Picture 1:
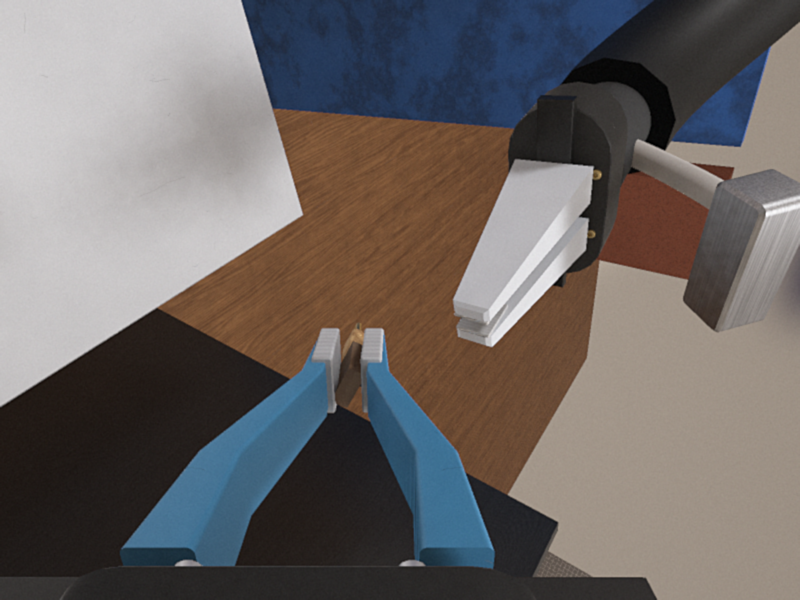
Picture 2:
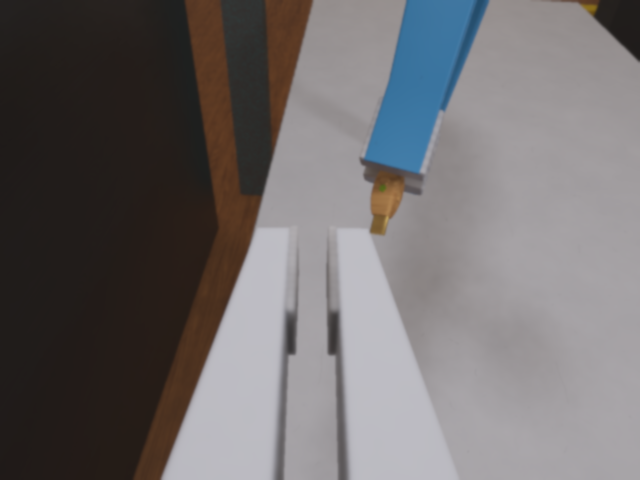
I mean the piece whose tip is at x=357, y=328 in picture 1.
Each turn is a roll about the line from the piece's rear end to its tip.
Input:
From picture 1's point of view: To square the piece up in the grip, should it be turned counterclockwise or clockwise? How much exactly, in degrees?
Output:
27° counterclockwise

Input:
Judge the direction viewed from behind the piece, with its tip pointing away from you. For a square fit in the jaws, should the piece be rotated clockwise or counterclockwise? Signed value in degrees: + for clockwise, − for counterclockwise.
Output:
-27
